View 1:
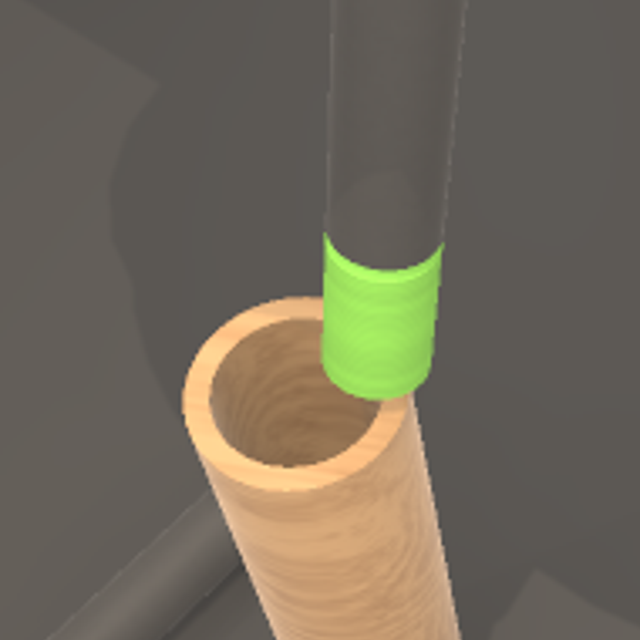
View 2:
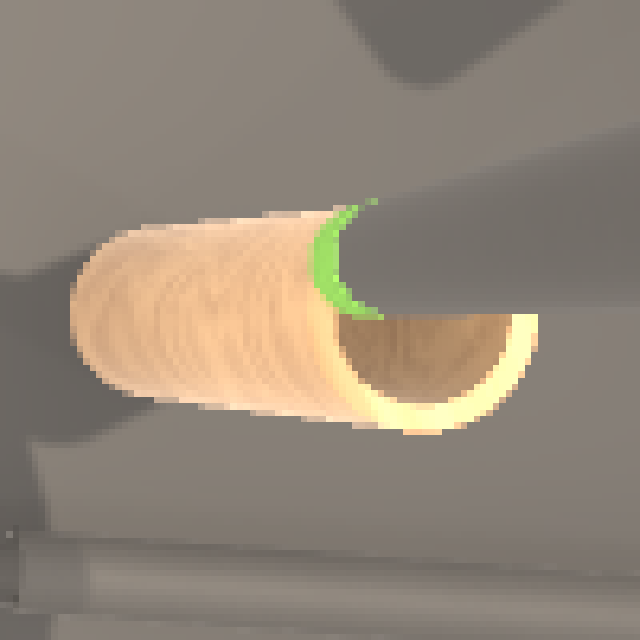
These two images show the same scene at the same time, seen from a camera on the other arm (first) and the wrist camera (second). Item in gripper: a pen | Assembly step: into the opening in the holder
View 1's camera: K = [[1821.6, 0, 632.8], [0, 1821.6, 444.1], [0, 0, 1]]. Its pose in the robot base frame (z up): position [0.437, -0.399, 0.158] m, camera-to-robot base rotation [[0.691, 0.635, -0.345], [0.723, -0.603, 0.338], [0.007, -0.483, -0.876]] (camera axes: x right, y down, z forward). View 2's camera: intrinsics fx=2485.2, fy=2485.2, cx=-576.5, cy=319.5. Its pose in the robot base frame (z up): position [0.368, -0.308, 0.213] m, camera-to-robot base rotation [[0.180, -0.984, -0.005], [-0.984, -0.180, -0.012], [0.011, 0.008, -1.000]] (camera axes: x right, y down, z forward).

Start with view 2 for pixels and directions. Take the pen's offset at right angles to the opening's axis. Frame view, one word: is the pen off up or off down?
up
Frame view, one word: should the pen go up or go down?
down
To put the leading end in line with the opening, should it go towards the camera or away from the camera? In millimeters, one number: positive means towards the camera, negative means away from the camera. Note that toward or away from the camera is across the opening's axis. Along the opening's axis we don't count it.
-4.0
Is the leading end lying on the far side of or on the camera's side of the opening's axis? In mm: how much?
camera's side, 4.0 mm
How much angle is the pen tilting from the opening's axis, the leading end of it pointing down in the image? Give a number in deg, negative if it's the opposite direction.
0.7
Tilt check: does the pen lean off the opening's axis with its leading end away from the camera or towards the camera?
away
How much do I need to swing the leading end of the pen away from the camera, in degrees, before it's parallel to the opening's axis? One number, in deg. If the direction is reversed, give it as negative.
-13.3
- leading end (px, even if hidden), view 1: (376, 368)
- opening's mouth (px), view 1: (296, 391)
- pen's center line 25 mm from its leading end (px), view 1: (395, 66)
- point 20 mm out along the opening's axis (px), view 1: (241, 208)
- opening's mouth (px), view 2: (422, 316)
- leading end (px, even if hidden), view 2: (365, 261)
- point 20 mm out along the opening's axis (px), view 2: (571, 319)
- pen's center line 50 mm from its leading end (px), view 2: (537, 233)
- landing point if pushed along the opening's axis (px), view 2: (359, 261)
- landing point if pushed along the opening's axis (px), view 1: (377, 375)
